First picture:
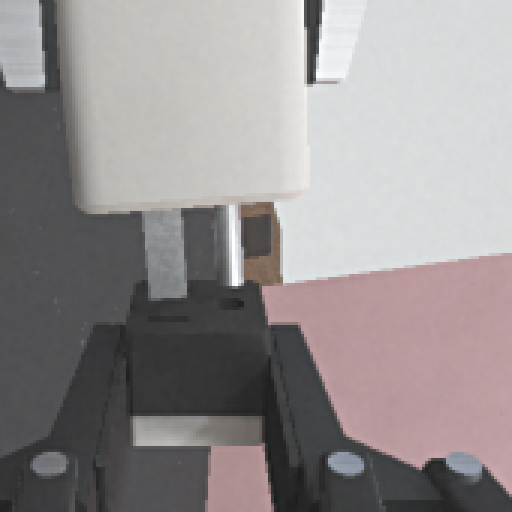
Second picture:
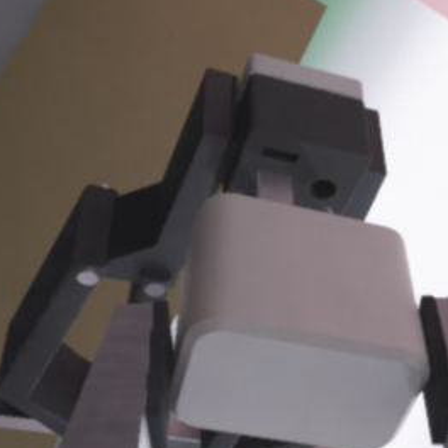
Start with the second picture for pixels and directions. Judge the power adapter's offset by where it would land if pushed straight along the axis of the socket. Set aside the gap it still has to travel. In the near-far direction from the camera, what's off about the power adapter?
It's too far from the camera.
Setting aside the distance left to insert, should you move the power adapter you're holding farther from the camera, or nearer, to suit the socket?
Nearer
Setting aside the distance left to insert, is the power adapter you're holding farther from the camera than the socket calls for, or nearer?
Farther
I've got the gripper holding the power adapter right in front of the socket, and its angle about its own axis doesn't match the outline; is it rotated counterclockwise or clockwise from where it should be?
It's rotated 3° counterclockwise from where it should be.
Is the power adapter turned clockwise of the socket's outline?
No.
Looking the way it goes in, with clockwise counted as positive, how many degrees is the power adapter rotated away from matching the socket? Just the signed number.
-3
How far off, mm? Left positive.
0.9 mm
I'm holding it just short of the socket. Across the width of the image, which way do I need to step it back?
To the right.
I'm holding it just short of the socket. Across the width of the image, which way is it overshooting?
To the left.
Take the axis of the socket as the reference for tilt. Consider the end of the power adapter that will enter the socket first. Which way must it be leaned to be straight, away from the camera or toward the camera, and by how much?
Toward the camera, 10°
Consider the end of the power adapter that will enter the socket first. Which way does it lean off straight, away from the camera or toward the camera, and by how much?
Away from the camera, 10°
